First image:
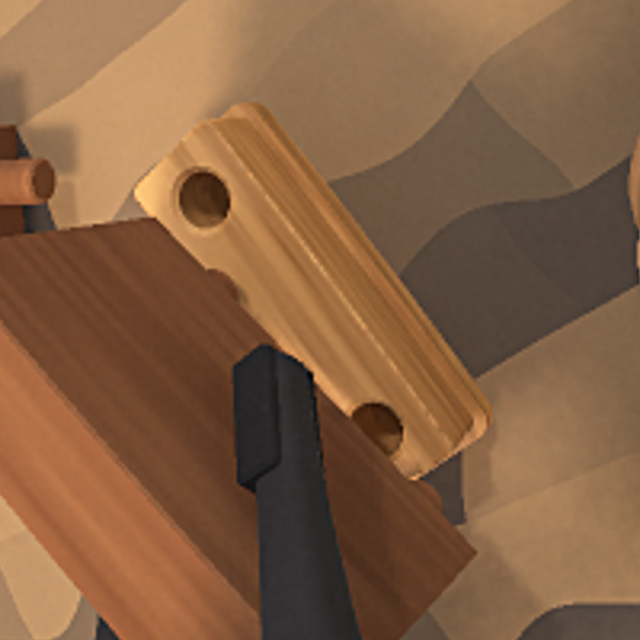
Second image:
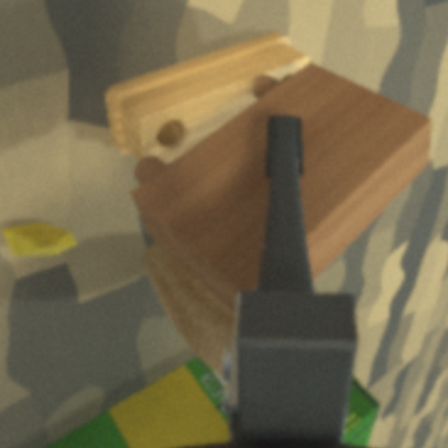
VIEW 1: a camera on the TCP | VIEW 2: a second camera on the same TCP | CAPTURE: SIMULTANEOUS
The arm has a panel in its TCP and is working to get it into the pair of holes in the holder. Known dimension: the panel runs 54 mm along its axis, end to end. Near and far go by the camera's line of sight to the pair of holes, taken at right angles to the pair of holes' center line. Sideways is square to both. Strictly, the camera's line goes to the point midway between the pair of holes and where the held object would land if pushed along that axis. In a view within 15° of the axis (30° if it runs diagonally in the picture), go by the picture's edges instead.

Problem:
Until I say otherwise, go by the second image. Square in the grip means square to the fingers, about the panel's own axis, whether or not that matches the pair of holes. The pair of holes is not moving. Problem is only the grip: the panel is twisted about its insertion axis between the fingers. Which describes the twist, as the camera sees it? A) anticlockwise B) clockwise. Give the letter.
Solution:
A
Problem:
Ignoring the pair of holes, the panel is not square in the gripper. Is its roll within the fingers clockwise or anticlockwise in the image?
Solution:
Anticlockwise
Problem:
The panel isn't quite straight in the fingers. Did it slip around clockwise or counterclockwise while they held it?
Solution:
It slipped around counterclockwise, 11 degrees.
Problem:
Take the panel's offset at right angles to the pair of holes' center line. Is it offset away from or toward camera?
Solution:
Toward
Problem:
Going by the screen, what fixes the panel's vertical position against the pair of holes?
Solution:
Bring it higher
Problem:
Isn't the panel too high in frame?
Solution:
No
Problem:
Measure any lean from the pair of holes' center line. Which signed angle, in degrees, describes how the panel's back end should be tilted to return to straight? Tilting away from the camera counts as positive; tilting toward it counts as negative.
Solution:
-2°
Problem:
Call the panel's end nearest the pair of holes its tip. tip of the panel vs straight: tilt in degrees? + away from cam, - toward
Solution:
-2°
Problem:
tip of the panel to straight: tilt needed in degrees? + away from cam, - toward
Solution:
+2°
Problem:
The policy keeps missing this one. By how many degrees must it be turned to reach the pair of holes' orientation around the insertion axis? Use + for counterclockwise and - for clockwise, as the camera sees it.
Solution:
-11°
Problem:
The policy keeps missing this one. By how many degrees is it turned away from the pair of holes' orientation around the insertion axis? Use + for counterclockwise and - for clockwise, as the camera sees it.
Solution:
11°
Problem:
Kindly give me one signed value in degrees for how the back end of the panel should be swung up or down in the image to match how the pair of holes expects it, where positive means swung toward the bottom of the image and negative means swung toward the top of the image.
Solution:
+5°
